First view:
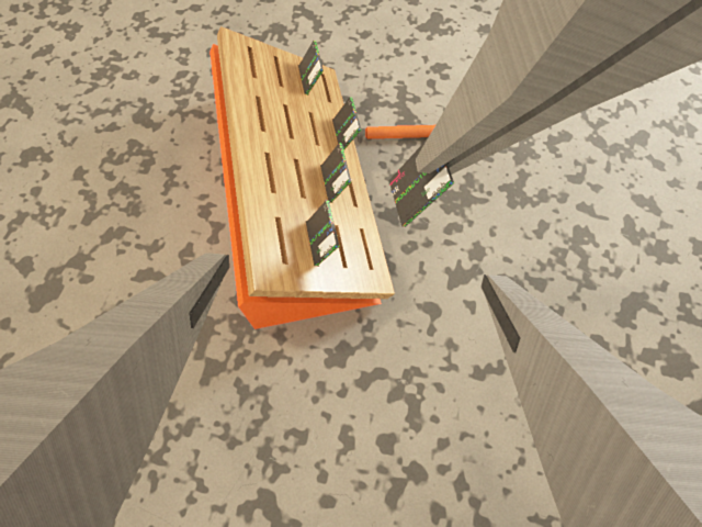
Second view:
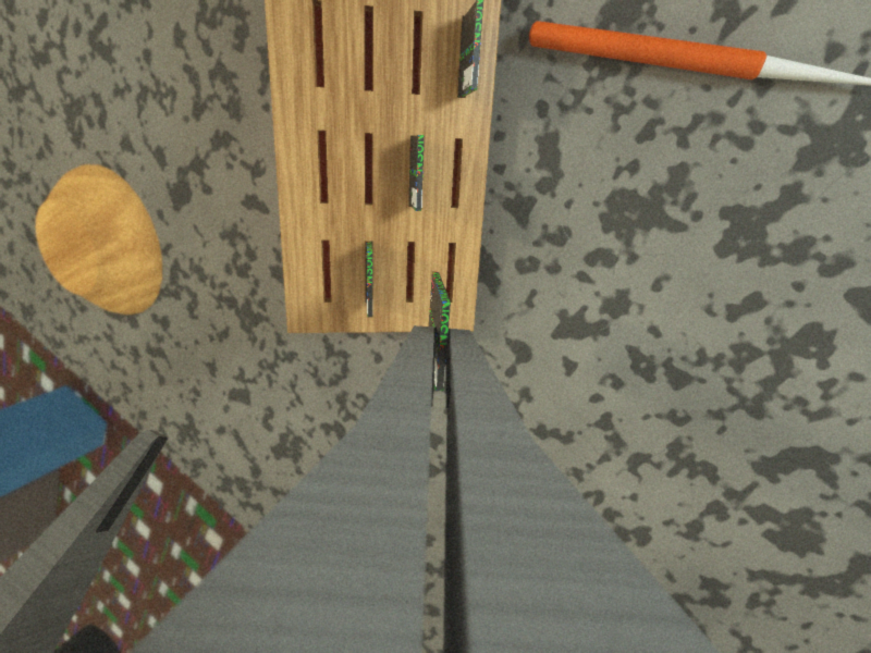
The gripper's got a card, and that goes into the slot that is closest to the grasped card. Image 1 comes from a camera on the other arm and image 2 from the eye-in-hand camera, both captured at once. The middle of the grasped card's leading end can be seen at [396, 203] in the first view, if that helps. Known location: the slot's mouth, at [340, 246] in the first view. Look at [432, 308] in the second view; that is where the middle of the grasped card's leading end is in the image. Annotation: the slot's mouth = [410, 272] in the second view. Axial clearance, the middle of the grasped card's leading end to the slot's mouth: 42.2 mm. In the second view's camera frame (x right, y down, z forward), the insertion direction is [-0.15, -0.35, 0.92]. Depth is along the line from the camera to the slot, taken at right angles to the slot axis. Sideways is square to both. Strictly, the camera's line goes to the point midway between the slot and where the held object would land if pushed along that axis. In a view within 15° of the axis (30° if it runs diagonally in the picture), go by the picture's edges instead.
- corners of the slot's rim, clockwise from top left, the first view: [333, 224], [338, 225], [348, 268], [342, 268]
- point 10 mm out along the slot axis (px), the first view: [351, 236]
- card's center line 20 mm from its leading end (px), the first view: [424, 175]
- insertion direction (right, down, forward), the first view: [-0.54, 0.44, 0.72]
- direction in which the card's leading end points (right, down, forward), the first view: [-0.48, 0.45, 0.76]
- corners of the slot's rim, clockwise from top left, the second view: [407, 241], [415, 241], [413, 302], [405, 302]
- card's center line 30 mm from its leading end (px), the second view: [442, 345]
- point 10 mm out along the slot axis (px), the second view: [413, 279]
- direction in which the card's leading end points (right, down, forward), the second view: [-0.08, -0.35, 0.93]
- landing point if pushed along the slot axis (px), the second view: [417, 275]
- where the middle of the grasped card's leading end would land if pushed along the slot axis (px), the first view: [345, 248]
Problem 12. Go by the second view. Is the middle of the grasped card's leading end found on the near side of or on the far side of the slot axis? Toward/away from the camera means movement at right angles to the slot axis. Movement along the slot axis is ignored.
far side
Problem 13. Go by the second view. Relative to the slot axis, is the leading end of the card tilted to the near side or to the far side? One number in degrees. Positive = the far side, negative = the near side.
+2
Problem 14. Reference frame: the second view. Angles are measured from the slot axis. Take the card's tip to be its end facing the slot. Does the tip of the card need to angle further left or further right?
Further left
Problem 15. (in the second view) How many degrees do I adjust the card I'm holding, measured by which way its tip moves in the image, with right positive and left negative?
-4°
